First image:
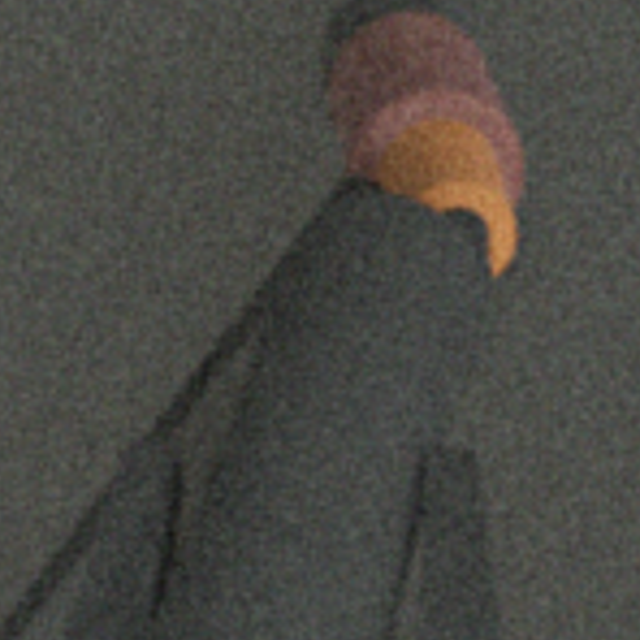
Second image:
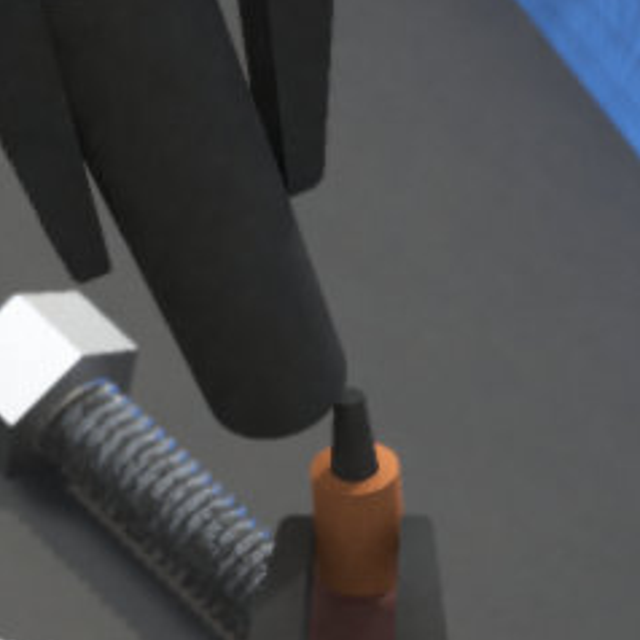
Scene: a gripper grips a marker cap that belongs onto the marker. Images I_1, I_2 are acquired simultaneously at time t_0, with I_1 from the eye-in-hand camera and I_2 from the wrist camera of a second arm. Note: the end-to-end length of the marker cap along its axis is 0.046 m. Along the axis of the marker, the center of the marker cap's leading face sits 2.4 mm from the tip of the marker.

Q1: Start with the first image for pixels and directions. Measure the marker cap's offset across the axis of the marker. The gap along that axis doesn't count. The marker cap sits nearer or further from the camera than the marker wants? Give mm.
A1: Nearer, 3.3 mm.

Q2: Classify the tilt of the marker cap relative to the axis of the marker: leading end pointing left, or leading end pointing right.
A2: right

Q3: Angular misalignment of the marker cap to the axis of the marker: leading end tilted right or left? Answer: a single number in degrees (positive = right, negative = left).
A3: 19.0

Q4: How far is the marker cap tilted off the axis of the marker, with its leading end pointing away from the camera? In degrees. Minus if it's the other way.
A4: -8.2
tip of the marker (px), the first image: (472, 280)
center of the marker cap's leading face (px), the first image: (388, 271)
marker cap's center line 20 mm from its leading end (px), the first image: (326, 467)
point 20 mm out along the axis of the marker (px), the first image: (516, 410)
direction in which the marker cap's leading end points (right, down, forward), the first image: [0.16, -0.64, 0.75]
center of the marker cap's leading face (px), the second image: (277, 381)
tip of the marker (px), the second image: (349, 396)
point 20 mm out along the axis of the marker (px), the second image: (332, 186)
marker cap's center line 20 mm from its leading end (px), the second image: (209, 222)
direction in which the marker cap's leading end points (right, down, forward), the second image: [0.15, 0.48, 0.87]
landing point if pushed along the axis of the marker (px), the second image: (280, 404)
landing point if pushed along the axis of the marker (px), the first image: (385, 257)
